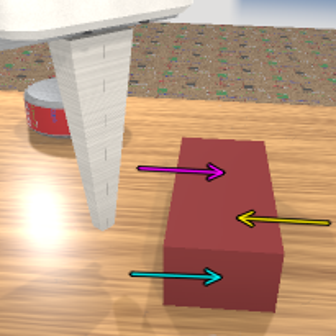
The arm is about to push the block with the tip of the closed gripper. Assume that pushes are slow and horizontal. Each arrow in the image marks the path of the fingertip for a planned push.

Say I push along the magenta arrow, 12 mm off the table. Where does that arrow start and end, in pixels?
From (139, 168) to (222, 172)

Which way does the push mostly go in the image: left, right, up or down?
right

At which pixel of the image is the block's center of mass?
(221, 210)

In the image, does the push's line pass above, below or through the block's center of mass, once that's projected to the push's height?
Above it

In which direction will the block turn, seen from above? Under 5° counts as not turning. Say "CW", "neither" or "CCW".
CW
